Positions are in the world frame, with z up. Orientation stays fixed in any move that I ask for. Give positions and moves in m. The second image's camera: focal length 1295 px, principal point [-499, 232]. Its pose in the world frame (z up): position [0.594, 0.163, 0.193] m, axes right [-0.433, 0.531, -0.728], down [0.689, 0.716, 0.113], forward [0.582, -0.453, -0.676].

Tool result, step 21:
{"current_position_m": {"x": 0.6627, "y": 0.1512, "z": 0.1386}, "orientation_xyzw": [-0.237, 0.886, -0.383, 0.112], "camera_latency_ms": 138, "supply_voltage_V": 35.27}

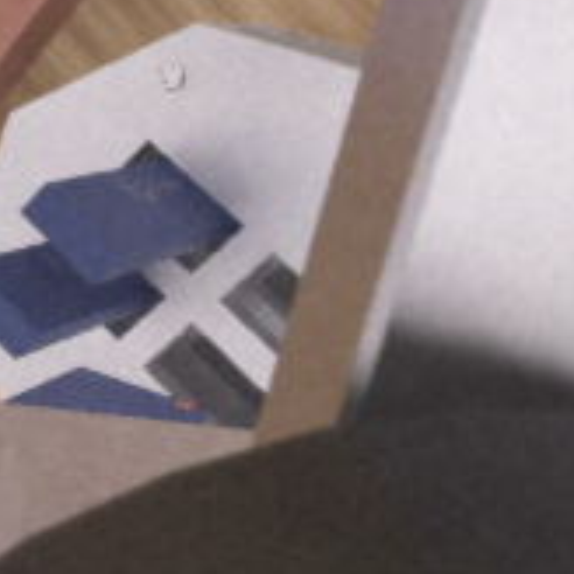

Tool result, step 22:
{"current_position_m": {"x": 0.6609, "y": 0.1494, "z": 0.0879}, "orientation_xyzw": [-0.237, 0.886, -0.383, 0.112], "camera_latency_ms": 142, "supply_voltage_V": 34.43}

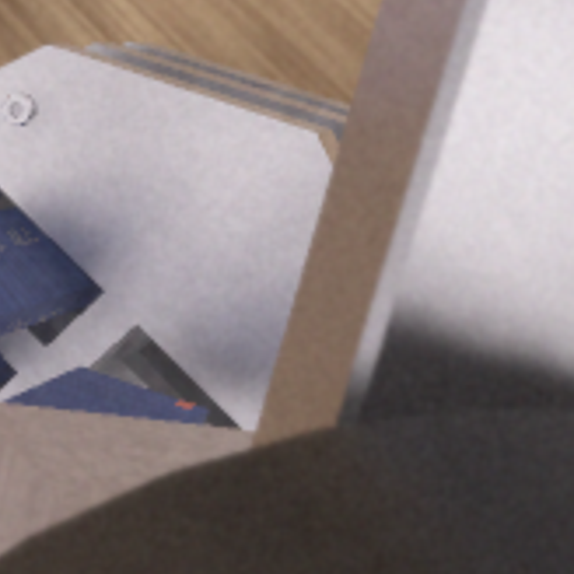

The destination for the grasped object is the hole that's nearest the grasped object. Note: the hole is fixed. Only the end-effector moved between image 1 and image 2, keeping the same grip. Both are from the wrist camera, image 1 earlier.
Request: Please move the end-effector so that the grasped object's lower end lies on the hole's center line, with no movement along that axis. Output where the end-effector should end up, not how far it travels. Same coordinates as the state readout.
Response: {"x": 0.6641, "y": 0.1504, "z": 0.0879}
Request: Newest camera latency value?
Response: 142 ms
